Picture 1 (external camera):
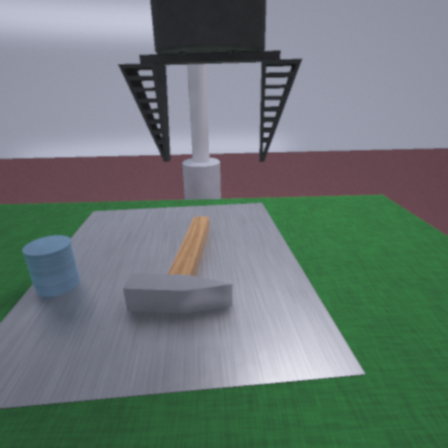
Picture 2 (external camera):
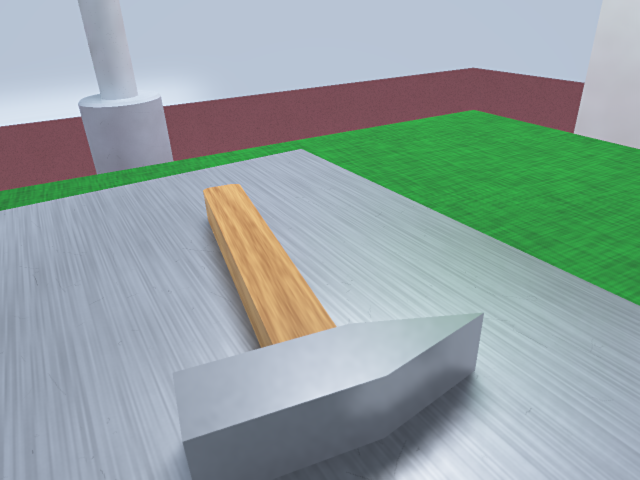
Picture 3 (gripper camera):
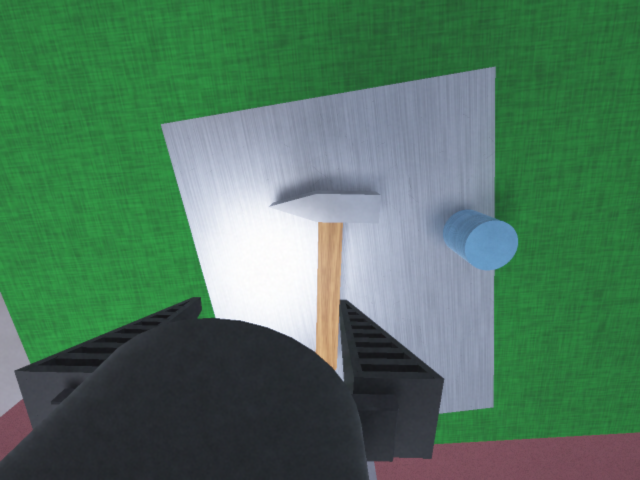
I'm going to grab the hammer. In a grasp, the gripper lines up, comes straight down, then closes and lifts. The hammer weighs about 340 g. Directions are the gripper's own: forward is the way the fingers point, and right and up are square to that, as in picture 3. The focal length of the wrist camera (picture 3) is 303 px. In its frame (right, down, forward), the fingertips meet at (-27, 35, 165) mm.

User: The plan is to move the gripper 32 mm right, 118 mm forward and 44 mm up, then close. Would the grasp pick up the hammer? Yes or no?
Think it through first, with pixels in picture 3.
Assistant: Open fingertips: (285, 194) and (370, 195)
Their height above the table: 2 mm
Way in: a finger hits the hammer at (379, 204).
Answer: No
